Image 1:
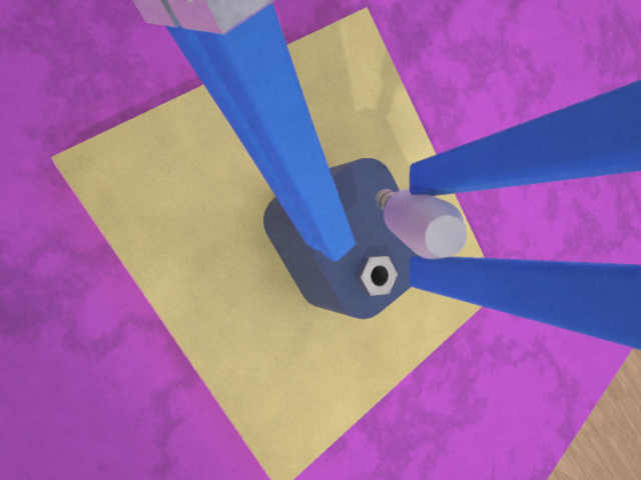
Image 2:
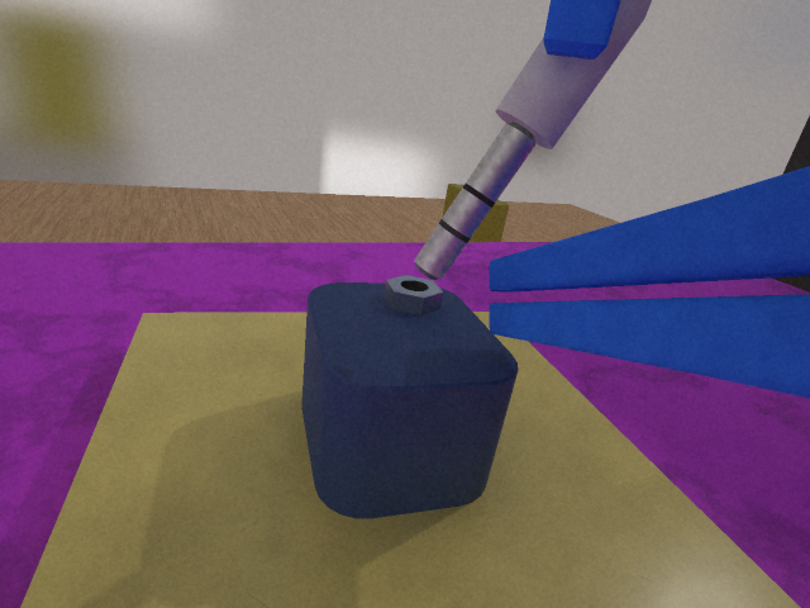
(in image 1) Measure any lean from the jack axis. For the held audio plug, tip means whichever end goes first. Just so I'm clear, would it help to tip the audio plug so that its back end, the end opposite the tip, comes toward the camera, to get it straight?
No

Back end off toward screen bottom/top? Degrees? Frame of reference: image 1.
Toward screen bottom, 11°

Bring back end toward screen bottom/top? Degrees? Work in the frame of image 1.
Toward screen top, 11°

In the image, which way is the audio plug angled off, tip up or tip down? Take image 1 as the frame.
Tip up

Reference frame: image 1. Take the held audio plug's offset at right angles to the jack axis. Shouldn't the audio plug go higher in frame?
No

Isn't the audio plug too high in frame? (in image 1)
Yes

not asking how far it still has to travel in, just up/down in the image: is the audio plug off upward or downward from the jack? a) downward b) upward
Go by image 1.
b

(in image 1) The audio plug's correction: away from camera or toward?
Away from the camera.

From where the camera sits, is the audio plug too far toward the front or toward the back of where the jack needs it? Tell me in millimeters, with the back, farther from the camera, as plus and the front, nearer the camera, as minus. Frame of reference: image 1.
-6.3 mm

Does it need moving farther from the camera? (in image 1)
Yes.
